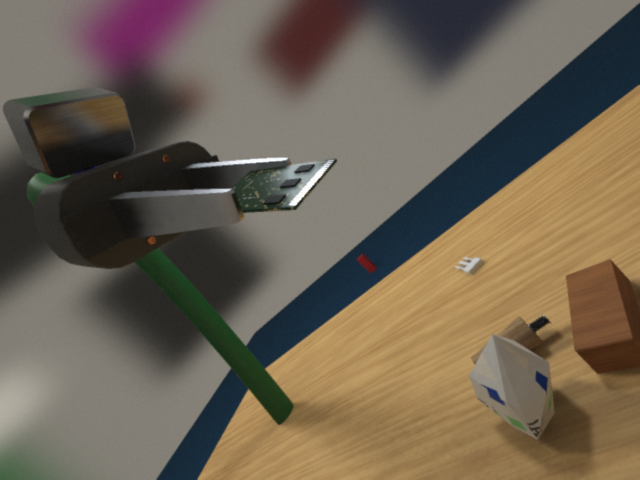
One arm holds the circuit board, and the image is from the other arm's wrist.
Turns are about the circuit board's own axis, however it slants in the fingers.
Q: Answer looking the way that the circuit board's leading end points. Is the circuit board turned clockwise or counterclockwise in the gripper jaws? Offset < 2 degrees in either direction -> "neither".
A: Clockwise

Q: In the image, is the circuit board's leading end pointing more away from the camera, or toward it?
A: Toward

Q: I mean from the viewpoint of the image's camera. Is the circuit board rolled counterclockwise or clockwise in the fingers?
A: Counterclockwise

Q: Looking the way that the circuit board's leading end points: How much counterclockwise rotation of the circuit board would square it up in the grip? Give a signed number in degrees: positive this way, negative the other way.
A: 10

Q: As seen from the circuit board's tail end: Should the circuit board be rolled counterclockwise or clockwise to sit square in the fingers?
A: Counterclockwise
